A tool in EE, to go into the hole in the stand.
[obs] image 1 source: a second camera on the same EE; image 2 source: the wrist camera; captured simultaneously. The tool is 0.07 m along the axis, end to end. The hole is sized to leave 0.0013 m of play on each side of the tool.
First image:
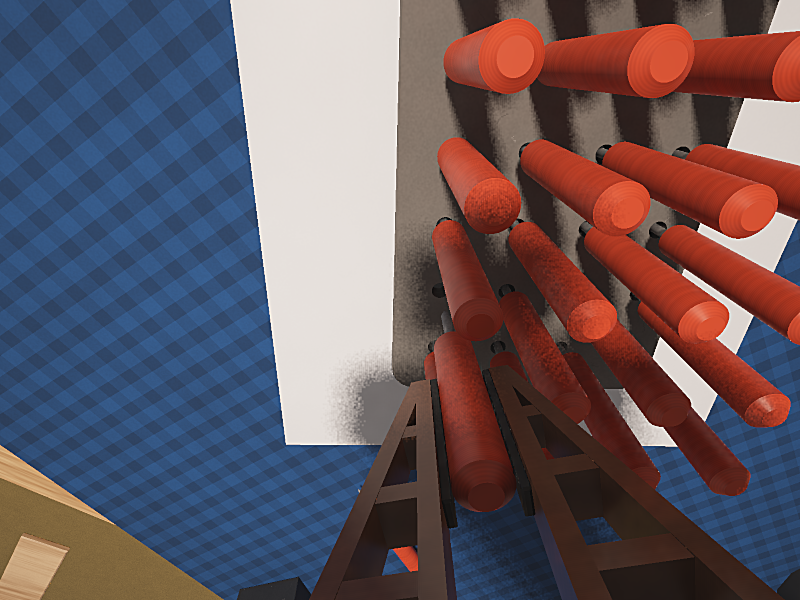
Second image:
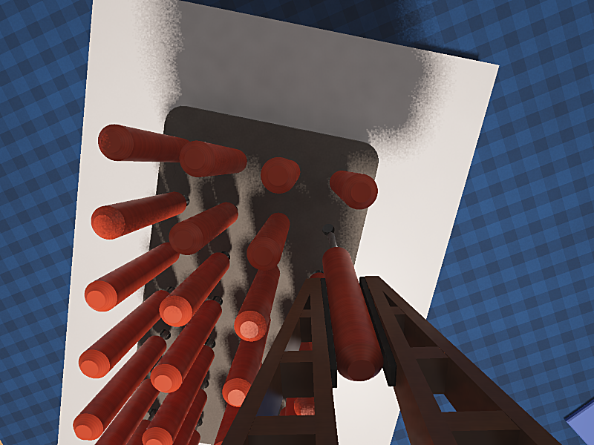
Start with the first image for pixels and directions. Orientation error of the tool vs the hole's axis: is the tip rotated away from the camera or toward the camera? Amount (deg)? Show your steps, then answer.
If it were straight, the tool would be seen about 30° from end-on
It's seen about 21° from end-on
Its tail end leans 30 - 21 = 9° toward the camera, so its tip points away from the camera
Answer: Away, 9°
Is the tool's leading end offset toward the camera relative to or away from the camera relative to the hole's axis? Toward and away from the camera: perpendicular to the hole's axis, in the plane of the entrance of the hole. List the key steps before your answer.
Tip at [444, 311], hole at [440, 290]
Gap along the axis ≈ 10.8 mm
Pushed straight in, it lands at [440, 294]
Its miss has a component of 3.7 px away from the camera
Scale that way ≈ 2.93 px/mm
Offset = 3.7 / 2.93 = 1.3 mm
Answer: Away
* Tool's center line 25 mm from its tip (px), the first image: [453, 349]
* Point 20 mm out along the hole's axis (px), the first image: [447, 324]
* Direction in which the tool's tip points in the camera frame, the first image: [0.02, -0.32, 0.95]
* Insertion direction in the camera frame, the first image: [-0.02, -0.47, 0.89]
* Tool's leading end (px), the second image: [330, 232]
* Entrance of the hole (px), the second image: [328, 229]
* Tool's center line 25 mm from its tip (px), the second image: [336, 260]
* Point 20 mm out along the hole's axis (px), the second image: [332, 240]
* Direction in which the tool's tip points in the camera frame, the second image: [0.02, -0.32, 0.95]
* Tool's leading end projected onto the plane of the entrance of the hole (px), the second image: [328, 226]
